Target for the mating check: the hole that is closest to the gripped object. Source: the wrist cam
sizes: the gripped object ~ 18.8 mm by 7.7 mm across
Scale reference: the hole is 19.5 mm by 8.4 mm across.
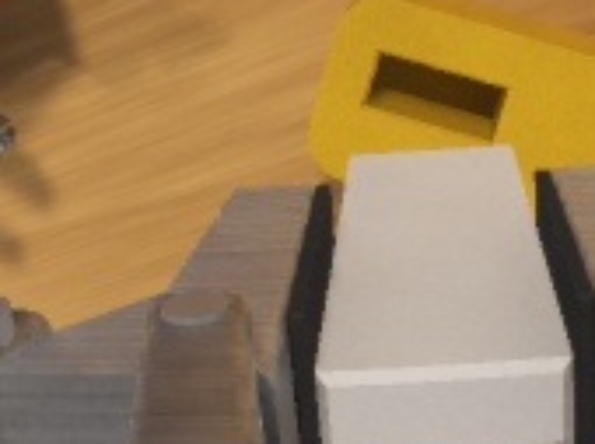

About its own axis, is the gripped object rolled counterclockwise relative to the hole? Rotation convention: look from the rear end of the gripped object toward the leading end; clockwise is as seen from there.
yes
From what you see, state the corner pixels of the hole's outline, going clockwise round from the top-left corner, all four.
(380, 52), (509, 90), (492, 143), (364, 106)
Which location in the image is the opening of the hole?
(436, 98)
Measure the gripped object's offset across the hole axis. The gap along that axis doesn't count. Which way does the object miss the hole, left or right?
right
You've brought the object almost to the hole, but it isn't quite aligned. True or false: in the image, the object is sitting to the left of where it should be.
False
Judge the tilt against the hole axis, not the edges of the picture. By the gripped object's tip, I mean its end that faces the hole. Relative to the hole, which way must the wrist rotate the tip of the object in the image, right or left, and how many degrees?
Right, 4.0 degrees
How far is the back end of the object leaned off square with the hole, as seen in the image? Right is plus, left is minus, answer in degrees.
4.0°
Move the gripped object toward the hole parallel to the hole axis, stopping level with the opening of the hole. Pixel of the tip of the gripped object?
(444, 105)
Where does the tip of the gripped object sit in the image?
(432, 179)
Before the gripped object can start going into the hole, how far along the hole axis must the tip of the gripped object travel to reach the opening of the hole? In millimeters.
Can't tell exactly when looking along the axis: about 33 to 51 mm. A side view would help.
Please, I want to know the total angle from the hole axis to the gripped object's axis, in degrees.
4.0°
